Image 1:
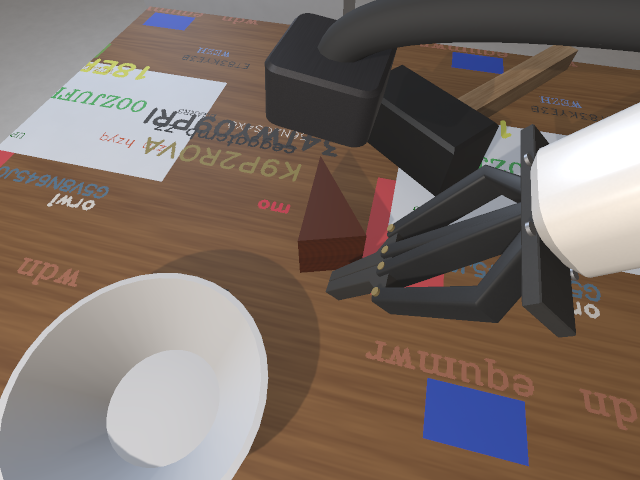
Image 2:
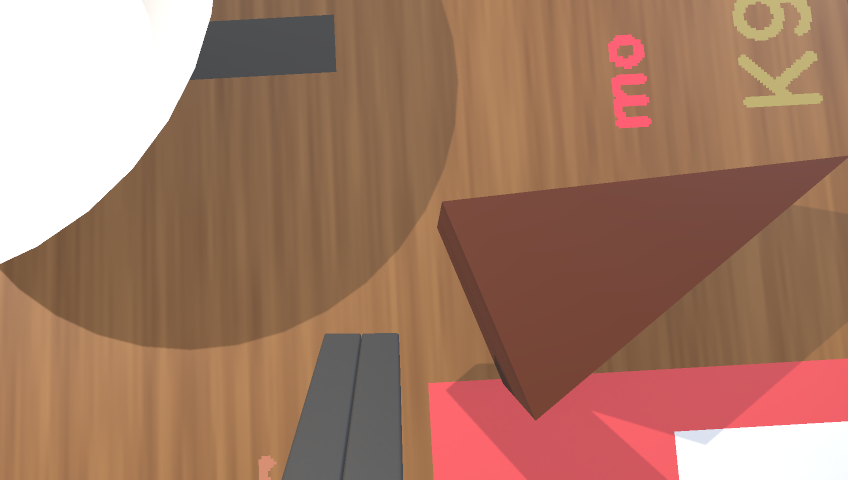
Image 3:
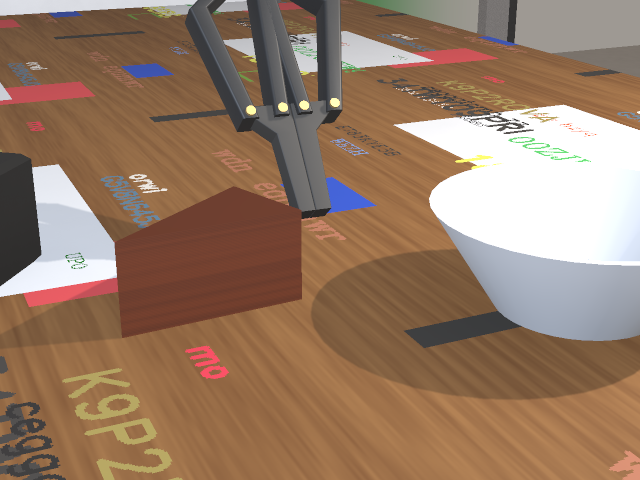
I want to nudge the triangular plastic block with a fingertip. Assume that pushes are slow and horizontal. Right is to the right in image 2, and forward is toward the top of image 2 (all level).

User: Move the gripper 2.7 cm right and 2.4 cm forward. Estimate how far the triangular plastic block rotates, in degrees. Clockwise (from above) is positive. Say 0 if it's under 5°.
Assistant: 11

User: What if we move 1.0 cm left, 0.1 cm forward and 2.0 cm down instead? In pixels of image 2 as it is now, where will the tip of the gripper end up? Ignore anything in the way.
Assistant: (333, 342)

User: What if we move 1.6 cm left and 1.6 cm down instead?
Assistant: (303, 346)

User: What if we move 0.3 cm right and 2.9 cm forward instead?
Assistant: (377, 217)

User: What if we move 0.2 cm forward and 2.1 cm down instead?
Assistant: (372, 336)

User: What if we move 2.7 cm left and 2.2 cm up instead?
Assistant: (190, 367)

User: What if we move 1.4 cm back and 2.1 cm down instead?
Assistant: (372, 400)

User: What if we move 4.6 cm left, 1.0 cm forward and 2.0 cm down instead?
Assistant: (186, 305)
